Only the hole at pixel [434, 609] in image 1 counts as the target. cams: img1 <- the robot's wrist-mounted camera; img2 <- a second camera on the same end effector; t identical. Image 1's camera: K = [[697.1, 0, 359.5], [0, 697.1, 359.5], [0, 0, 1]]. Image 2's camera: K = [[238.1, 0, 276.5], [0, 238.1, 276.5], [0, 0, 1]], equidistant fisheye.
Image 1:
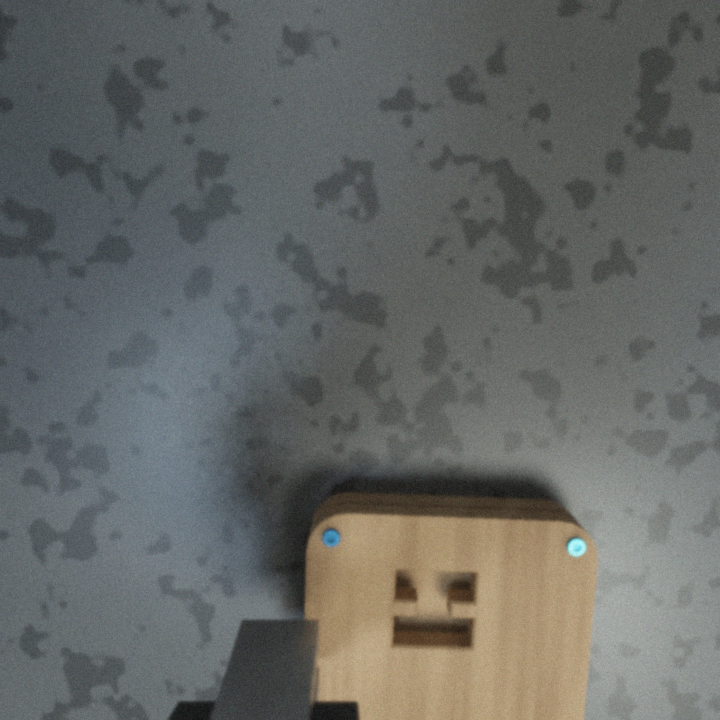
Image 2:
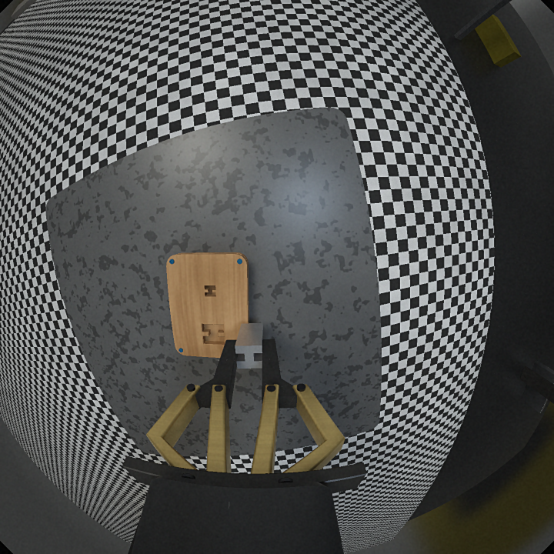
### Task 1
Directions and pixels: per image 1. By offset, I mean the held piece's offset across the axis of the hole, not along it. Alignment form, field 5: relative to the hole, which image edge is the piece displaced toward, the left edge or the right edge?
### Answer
Left edge
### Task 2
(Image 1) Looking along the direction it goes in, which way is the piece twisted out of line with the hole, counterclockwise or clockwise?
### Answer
It's twisted 2.2° counterclockwise out of line.
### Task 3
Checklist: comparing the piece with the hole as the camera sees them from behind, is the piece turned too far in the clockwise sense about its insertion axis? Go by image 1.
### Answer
No
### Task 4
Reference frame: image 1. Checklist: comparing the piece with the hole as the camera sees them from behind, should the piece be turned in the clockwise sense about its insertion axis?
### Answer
Yes
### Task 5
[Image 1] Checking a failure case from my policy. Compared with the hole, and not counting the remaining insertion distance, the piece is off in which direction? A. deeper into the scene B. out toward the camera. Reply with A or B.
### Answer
A
